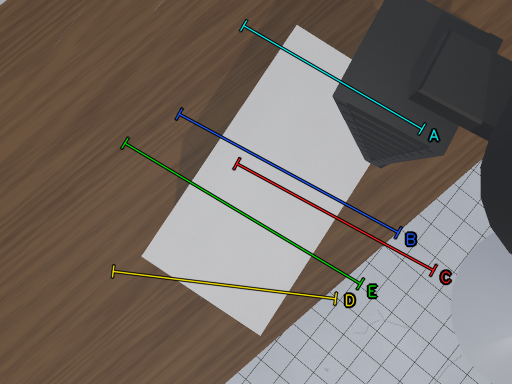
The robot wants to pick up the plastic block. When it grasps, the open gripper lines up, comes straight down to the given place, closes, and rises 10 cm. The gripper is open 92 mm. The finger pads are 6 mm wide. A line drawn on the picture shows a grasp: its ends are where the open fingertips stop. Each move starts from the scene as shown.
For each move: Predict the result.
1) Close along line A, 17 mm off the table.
It's held firmly, and lifts cleanly.
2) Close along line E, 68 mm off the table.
The fingers miss it, and close on air.
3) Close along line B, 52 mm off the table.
It's held firmly, and lifts cleanly.
